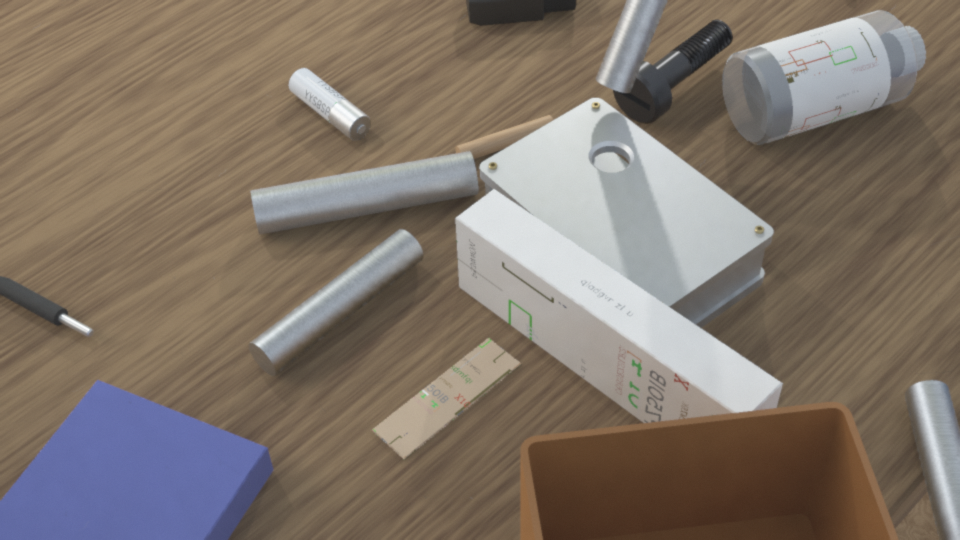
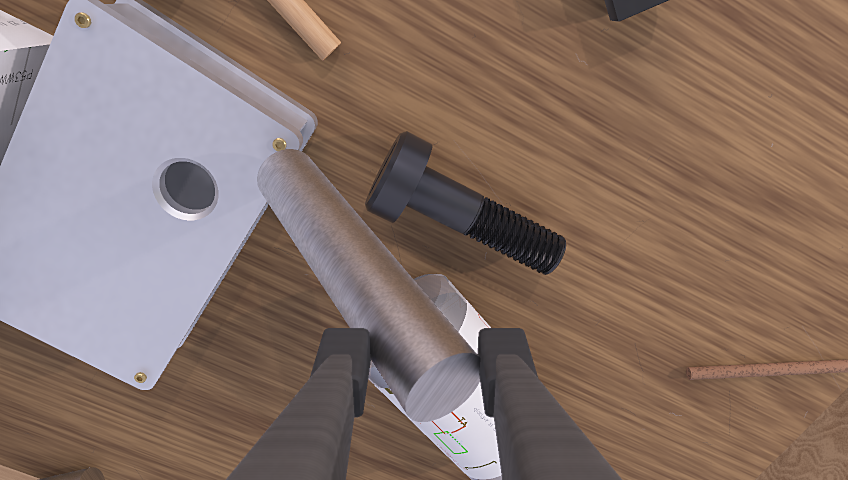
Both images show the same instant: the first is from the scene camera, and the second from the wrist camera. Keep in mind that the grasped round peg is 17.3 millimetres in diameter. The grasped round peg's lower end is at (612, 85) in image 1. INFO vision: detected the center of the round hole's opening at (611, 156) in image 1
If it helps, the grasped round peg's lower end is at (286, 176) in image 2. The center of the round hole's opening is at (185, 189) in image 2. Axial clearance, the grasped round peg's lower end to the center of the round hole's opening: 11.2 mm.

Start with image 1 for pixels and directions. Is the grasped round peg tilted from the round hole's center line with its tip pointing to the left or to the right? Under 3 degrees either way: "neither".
left
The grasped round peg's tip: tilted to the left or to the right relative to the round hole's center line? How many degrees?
left, 17.8 degrees
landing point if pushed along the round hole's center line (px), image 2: (294, 165)
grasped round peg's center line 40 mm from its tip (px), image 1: (645, 4)
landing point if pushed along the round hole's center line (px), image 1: (611, 103)
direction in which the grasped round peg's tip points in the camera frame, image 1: [-0.34, 0.87, 0.36]
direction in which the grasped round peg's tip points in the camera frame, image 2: [-0.50, -0.53, 0.68]
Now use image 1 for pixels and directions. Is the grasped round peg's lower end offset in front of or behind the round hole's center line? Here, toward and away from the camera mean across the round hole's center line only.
behind
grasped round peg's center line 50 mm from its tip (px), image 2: (360, 274)
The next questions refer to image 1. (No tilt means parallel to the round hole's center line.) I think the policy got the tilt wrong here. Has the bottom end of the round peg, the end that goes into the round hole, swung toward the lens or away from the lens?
toward
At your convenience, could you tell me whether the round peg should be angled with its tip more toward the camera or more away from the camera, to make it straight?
Away
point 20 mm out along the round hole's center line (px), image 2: (158, 211)
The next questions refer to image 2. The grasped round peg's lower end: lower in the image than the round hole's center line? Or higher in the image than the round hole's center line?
higher
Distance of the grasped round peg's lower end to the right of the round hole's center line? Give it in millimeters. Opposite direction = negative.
+35
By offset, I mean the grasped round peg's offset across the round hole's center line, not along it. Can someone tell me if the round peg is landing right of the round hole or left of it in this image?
It's landing right of it.
